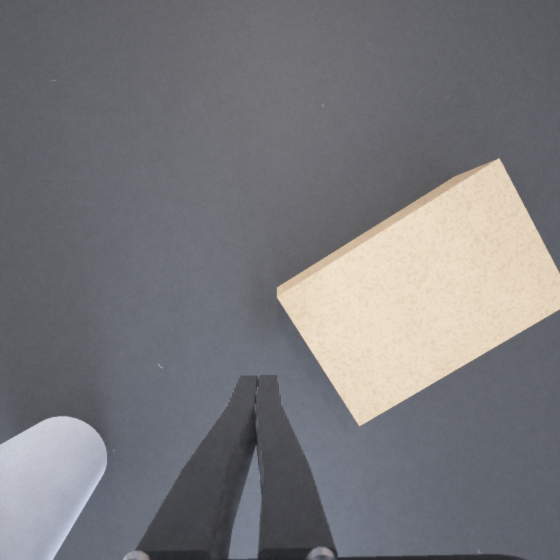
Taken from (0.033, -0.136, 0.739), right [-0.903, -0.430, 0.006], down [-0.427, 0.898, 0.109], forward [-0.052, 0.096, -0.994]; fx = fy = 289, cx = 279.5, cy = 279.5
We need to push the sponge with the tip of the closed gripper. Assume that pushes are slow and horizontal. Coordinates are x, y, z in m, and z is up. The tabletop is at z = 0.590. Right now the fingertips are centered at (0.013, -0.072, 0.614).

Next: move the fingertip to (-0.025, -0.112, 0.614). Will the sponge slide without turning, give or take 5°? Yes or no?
No

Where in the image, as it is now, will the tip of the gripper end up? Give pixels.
(372, 352)

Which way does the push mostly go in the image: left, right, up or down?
right

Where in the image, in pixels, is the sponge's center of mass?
(410, 293)

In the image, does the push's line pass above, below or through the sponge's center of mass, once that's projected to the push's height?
Below it
